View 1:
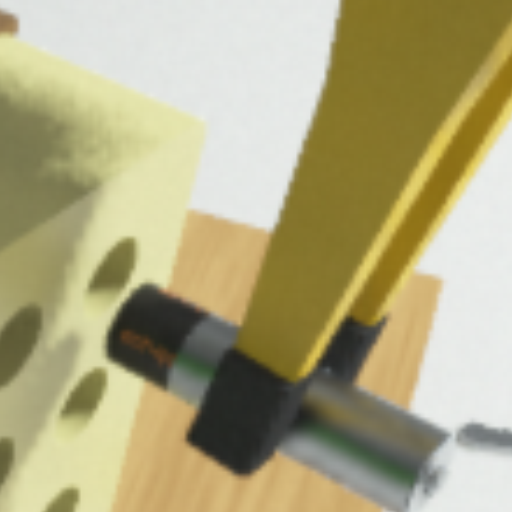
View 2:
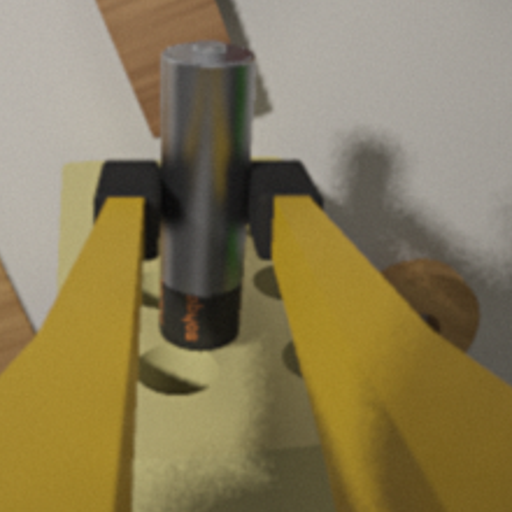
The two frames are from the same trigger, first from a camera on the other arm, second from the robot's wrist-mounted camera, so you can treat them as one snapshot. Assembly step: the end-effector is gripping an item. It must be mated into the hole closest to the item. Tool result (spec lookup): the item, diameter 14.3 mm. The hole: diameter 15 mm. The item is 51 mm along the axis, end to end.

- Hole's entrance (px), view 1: (111, 278)
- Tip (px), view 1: (128, 320)
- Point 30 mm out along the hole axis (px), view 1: (282, 364)
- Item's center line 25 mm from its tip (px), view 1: (272, 395)
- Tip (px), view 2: (199, 329)
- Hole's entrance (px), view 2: (176, 369)
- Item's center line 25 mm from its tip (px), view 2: (204, 202)
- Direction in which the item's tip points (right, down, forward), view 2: [-0.01, 0.94, 0.34]
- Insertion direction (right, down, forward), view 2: [-0.01, 0.94, 0.34]
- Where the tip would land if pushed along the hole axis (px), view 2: (198, 358)
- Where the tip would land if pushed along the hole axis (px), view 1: (93, 302)

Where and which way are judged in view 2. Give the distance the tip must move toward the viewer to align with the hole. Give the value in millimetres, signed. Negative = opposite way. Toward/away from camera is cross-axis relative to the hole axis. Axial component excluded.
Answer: 3.4

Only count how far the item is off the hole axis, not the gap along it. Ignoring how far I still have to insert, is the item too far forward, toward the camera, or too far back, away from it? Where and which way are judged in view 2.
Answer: It's too far back.

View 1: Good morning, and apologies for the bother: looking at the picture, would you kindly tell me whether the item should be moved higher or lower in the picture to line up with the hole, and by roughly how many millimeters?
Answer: Higher, by 4.8 mm

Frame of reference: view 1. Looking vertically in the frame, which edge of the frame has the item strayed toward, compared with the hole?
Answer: The bottom edge
